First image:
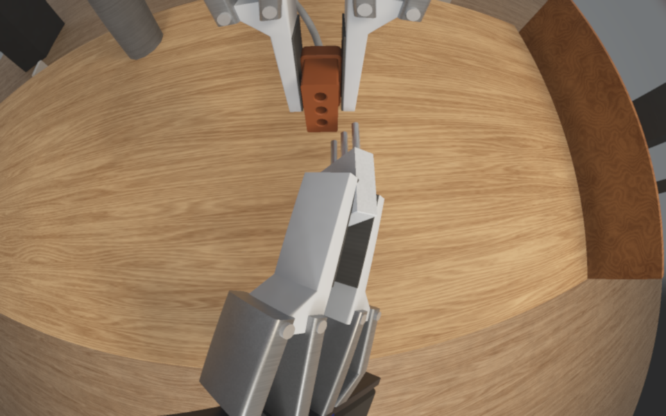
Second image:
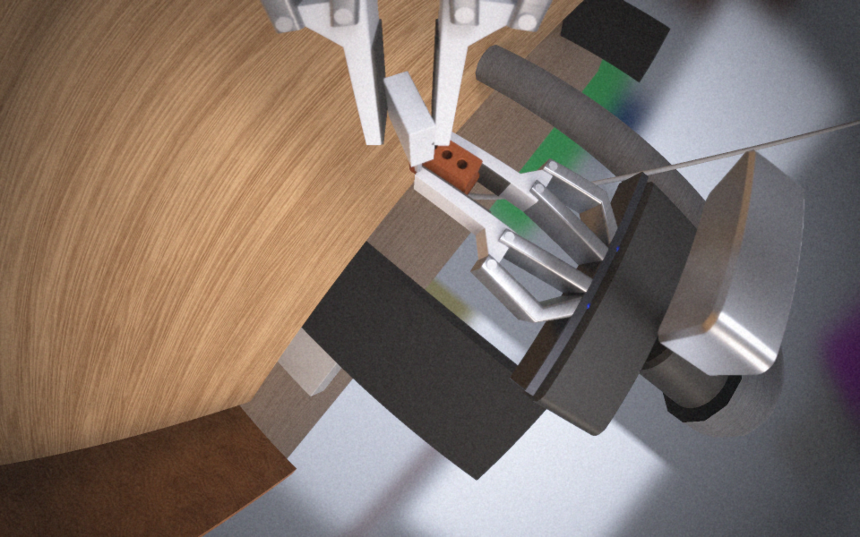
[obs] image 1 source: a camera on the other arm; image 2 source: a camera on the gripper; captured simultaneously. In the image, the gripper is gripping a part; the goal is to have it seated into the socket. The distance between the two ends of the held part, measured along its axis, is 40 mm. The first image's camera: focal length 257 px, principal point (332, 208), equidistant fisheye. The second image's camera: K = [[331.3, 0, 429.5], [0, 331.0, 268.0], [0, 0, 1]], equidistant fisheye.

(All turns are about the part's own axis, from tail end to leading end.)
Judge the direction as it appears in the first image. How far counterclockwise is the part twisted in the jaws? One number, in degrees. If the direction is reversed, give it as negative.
23
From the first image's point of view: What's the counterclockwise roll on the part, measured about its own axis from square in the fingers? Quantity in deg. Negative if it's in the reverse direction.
23
